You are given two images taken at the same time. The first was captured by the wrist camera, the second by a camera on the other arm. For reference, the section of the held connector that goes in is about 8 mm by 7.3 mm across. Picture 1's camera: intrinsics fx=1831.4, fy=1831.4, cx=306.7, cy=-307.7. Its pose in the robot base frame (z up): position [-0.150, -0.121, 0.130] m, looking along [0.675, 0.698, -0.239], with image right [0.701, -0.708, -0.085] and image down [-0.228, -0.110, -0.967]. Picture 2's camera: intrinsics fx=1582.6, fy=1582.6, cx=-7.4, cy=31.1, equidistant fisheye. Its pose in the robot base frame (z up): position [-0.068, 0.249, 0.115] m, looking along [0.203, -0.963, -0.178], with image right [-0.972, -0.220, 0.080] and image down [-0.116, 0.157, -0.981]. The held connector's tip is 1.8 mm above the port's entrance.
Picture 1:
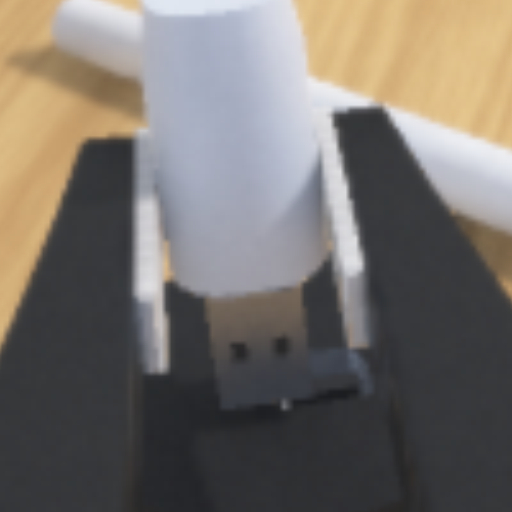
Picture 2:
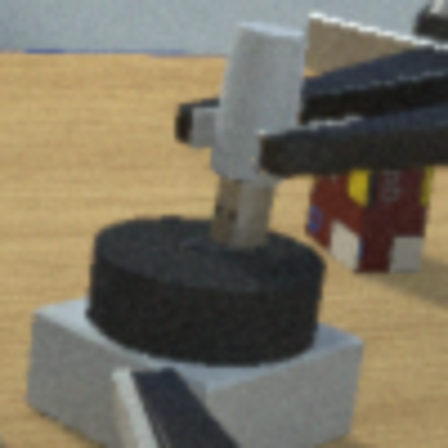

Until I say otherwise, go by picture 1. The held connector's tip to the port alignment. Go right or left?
right
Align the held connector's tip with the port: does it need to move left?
no
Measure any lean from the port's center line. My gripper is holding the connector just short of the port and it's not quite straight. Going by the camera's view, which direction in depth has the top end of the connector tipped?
Toward the camera
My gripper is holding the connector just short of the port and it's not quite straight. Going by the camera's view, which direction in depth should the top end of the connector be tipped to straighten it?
Away from the camera
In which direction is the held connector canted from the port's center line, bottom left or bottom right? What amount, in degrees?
right, 1°
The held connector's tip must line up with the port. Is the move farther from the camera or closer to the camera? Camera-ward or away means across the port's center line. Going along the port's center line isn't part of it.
farther
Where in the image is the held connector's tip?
[265, 378]
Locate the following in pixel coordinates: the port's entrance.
[322, 375]
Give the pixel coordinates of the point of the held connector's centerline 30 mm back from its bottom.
[224, 70]
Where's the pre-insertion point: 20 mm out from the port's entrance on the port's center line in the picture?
[303, 170]
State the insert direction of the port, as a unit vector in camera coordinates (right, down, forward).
[0.08, 0.97, 0.24]
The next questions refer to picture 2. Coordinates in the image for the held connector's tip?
[234, 242]
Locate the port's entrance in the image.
[204, 245]
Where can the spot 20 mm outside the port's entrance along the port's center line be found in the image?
[217, 134]
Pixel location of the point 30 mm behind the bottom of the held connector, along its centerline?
[263, 73]
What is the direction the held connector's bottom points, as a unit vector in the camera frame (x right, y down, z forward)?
[-0.13, 0.98, 0.17]
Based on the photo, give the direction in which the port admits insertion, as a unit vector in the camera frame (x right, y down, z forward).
[-0.08, 0.98, 0.18]
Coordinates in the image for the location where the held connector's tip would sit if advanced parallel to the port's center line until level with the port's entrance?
[233, 252]
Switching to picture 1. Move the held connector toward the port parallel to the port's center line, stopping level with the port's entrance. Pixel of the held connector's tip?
[267, 396]
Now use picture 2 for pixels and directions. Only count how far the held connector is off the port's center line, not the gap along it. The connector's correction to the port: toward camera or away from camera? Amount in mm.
Away from camera, 2.0 mm.
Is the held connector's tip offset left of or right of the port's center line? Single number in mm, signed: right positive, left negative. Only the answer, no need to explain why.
5.1
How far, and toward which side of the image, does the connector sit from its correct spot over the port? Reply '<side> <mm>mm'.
right 5.1mm
